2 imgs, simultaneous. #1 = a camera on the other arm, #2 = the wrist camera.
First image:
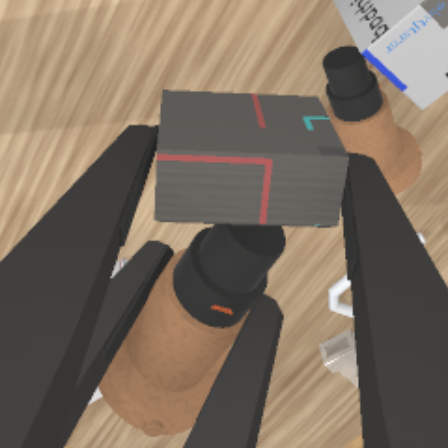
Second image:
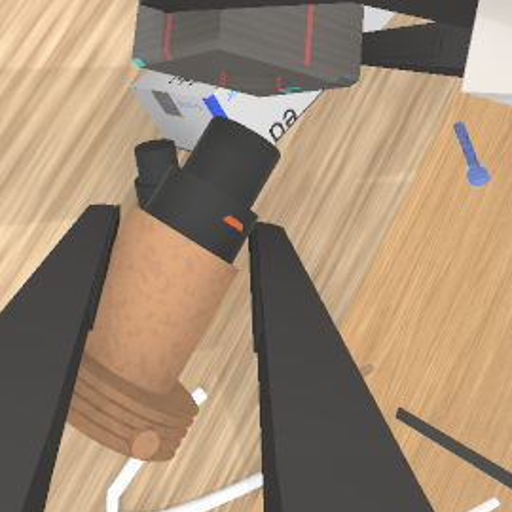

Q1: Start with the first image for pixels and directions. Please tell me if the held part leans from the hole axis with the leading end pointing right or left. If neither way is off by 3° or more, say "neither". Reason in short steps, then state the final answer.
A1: Leading end at (255, 227)
50 mm back along its center line: (166, 347)
If it were straight, that would be at (238, 399)
The difference has a component of 77.4 px left
At about 3.96 px/mm, that's 77.4 / 3.96 = 19.5 mm
Its tail end leans asin(19.5 / 50) = 23° that way, so its leading end points right
Answer: Right
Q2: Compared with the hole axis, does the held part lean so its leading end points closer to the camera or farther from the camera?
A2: Closer
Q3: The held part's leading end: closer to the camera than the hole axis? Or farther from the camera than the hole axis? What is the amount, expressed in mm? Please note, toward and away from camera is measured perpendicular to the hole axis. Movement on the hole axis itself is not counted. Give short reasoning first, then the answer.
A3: The first image: leading end at (255, 227), hole at (253, 186)
The second image: leading end at (247, 135), hole at (248, 80)
Let g be the gap along the axis, d the offset away from the first image's camera, and s the offset to the right in the first image
s ≈ 1.4 mm
In the first image it looks 8.7 mm out along the axis: 0.86 g - 0.52 d = 8.7
In the second image it looks 10.8 mm out along the axis: 0.98 g + 0.18 d + 0.11 s = 10.8
Solving: g = 10.7 mm, d = 0.9 mm
Answer: 0.9 mm farther
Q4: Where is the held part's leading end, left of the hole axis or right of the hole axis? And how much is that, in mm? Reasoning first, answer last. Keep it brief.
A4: Leading end at (255, 227), hole at (253, 186)
Gap along the axis ≈ 10.7 mm
Pushed straight in, it lands at (260, 184)
Its miss has a component of 6.4 px right
Scale that way ≈ 4.74 px/mm
Offset = 6.4 / 4.74 = 1.4 mm
Answer: 1.4 mm right
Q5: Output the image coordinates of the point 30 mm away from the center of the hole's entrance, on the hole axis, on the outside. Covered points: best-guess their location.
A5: (242, 300)
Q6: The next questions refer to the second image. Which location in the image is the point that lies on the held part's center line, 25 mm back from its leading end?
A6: (182, 245)
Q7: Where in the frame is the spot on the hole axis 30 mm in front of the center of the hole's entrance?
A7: (234, 233)
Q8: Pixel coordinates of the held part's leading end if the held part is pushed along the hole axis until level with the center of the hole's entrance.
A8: (252, 82)
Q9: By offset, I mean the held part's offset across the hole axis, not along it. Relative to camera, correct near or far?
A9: Near
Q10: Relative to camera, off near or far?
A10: Far
